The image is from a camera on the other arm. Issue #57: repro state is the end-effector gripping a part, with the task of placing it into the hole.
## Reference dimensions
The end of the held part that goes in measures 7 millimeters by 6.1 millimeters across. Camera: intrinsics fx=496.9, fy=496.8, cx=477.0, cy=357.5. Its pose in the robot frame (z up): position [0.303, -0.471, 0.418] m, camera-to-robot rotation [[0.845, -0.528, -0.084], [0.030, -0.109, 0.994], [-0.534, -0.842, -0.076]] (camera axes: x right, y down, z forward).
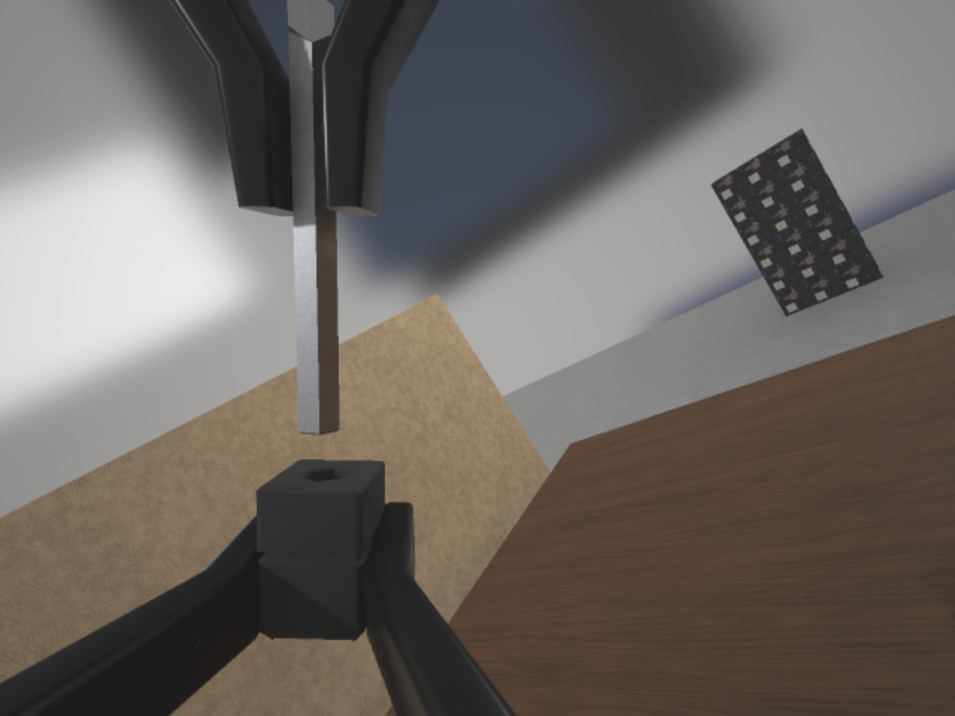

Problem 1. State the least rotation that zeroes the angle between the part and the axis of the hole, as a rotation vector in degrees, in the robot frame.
[-2, -1, 2]
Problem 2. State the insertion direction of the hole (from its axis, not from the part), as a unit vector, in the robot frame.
[-0.54, -0.04, -0.84]
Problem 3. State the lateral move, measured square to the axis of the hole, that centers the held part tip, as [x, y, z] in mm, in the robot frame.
[0.0, 2.7, -0.2]
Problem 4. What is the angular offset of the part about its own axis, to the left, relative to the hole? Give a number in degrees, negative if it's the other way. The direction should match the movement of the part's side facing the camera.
-20.3
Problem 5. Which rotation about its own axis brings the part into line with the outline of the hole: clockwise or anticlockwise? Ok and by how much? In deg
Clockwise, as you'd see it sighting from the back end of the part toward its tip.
20.3 deg clockwise
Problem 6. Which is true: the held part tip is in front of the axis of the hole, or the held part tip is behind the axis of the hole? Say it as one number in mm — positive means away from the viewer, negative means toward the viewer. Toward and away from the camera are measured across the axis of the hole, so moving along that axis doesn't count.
-3
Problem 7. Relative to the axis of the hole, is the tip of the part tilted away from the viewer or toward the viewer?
Away
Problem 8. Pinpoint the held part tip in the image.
(319, 430)
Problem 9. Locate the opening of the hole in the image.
(326, 473)
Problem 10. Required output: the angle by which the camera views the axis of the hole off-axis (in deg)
73.7
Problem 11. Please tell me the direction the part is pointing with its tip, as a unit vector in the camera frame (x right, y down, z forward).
[-0.02, 0.99, 0.11]
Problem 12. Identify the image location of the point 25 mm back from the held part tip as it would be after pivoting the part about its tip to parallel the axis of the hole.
(316, 270)
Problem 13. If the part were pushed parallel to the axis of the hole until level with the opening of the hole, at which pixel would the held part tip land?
(320, 478)
